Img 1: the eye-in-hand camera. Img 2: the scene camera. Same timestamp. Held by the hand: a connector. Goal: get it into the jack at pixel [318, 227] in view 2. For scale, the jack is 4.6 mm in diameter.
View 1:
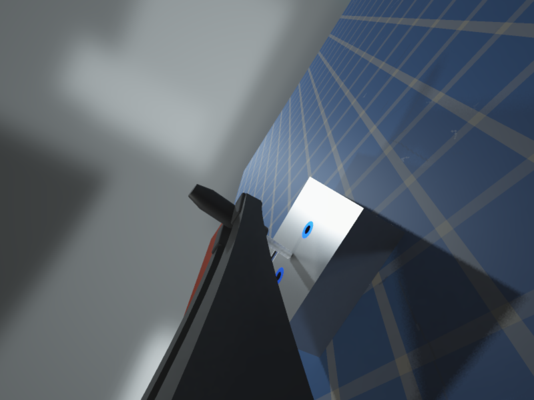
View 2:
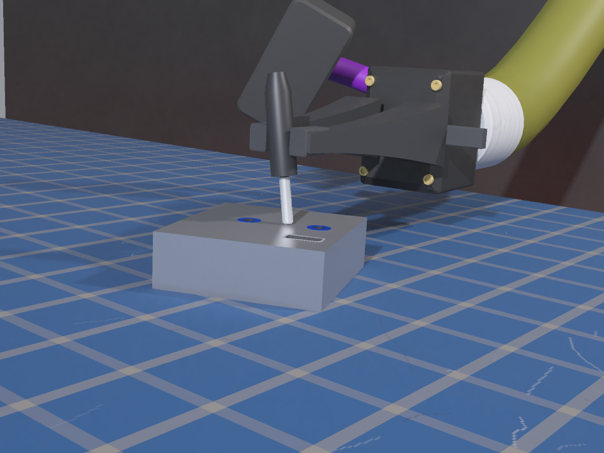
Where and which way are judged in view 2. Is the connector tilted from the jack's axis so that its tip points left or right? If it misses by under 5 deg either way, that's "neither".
Right
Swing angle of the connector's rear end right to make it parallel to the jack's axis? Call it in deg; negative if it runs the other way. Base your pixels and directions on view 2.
+7
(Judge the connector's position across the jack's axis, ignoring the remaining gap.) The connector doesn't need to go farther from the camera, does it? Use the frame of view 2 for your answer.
No, it doesn't.
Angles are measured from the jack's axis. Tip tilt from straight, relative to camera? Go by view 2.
5° toward the camera.
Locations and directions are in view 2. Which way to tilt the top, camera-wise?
Toward the camera.
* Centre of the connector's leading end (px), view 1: (290, 255)
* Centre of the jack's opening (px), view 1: (278, 276)
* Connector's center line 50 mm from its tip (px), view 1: (203, 197)
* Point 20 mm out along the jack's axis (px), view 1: (242, 260)
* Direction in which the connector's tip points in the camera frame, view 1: [0.77, 0.56, 0.31]
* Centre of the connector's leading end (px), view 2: (287, 223)
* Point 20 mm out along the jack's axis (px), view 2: (322, 174)
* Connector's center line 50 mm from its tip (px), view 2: (277, 88)
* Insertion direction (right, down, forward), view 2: [-0.05, 0.98, 0.20]
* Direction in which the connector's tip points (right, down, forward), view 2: [0.07, 0.99, 0.12]
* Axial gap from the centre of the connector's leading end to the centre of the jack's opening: 0.4 mm
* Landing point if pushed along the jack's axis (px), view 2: (287, 224)
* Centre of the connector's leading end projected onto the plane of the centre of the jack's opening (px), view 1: (290, 256)
